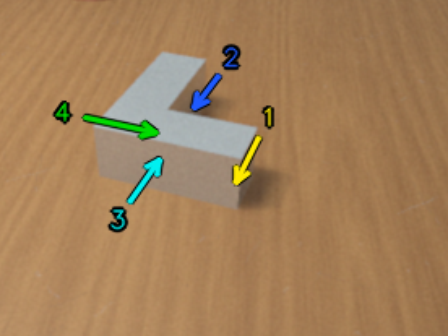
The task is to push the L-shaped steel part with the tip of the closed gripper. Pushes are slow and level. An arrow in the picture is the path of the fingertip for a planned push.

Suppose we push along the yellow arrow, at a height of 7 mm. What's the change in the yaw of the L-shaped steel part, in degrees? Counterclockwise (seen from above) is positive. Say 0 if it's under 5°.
-34

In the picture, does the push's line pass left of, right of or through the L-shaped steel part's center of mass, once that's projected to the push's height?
Right of it

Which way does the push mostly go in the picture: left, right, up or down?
down

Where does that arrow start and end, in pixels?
From [258, 137] to [236, 181]
